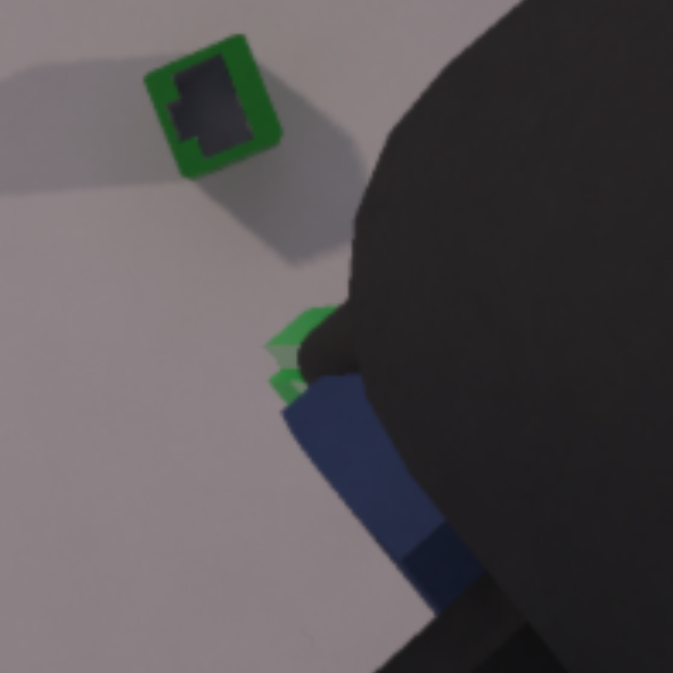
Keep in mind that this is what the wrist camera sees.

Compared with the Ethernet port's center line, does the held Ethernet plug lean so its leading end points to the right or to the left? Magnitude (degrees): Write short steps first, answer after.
Leading end at (315, 366)
10 mm back along its center line: (349, 366)
If it were straight, that would be at (319, 376)
The difference has a component of 29.8 px to the right
At about 9.57 px/mm, that's 29.8 / 9.57 = 3.1 mm
Its top leans asin(3.1 / 10) = 18° that way, so its leading end points to the left
So: Left, 18°
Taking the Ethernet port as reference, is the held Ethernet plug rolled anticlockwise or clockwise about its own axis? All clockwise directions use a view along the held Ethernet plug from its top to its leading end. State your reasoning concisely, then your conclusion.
Across its leading end, its midline runs from (284, 327) to (346, 405)
Matched to the Ethernet port, that would run from (297, 319) to (334, 413)
So it's rolled about 18° anticlockwise
So: Anticlockwise
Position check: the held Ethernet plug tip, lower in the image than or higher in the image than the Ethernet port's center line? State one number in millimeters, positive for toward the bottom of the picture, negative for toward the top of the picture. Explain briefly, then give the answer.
Leading end at (315, 366), Ethernet port at (212, 106)
Gap along the axis ≈ 28.2 mm
Pushed straight in, it lands at (307, 343)
Its miss has a component of 237.2 px toward the bottom of the picture
Scale that way ≈ 7.55 px/mm
Offset = 237.2 / 7.55 = 31.4 mm
So: 31.4
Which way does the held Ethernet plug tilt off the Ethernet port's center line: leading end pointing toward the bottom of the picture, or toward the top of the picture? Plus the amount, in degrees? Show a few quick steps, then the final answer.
Leading end at (315, 366)
10 mm back along its center line: (349, 366)
If it were straight, that would be at (319, 376)
The difference has a component of 10.1 px toward the top of the picture
At about 9.28 px/mm, that's 10.1 / 9.28 = 1.1 mm
Its top leans asin(1.1 / 10) = 6° that way, so its leading end points toward the bottom of the picture
So: Down, 6°
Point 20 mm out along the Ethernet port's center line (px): (207, 93)
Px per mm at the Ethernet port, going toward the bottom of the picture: 7.7
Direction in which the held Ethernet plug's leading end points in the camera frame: [-0.14, -0.02, 0.99]
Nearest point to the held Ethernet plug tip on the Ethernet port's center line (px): (205, 87)
